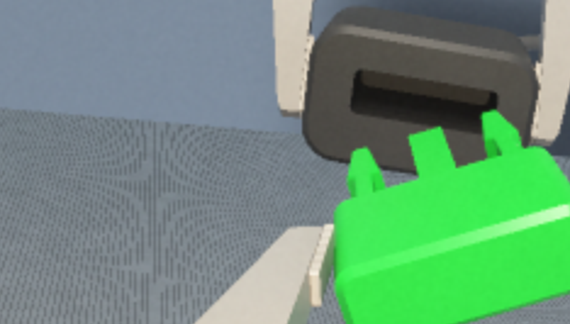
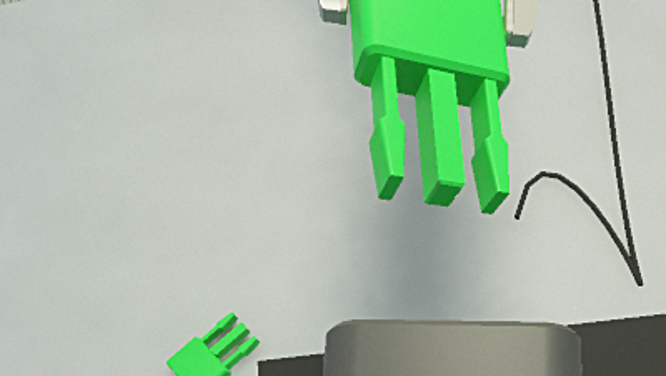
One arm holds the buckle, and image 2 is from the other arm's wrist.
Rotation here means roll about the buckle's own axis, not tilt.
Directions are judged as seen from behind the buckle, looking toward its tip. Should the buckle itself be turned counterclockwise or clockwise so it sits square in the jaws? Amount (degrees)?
clockwise, 14.1 degrees

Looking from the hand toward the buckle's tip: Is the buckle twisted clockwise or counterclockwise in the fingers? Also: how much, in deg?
counterclockwise, 14.1 degrees
